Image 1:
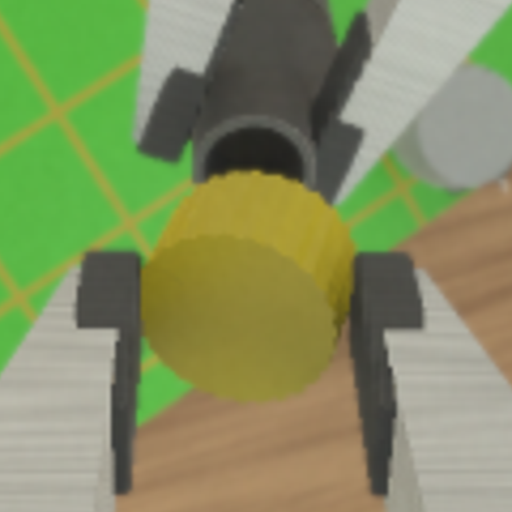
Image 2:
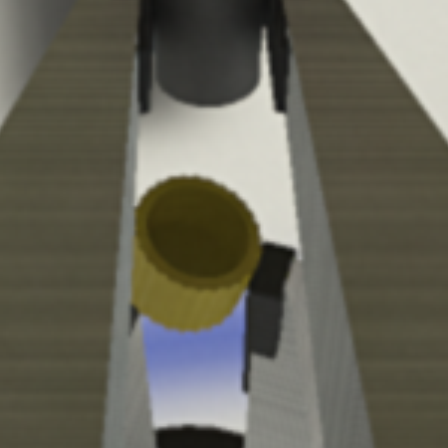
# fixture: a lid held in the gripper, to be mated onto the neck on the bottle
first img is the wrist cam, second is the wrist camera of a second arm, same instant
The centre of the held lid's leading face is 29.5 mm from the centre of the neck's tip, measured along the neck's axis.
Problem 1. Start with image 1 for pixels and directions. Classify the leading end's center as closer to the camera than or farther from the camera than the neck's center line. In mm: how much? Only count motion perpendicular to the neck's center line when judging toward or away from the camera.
4.8 mm closer

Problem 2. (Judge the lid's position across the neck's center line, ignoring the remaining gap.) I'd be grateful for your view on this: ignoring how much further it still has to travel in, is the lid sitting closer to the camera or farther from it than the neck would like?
closer

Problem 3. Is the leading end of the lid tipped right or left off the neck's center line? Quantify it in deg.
16° right

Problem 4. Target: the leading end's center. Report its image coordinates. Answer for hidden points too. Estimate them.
(262, 256)

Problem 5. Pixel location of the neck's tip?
(253, 172)

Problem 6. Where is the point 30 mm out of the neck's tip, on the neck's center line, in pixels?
(259, 292)

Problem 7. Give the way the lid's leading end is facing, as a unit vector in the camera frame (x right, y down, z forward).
[0.27, -0.56, 0.79]

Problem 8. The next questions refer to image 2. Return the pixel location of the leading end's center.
(198, 229)

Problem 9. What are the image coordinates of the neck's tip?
(207, 74)

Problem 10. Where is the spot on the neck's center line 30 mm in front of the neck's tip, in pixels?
(205, 211)

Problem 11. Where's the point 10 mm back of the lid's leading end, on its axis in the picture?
(184, 262)

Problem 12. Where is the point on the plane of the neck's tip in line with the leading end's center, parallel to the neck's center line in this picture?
(199, 92)

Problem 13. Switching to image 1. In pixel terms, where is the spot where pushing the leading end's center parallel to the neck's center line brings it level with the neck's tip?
(255, 141)
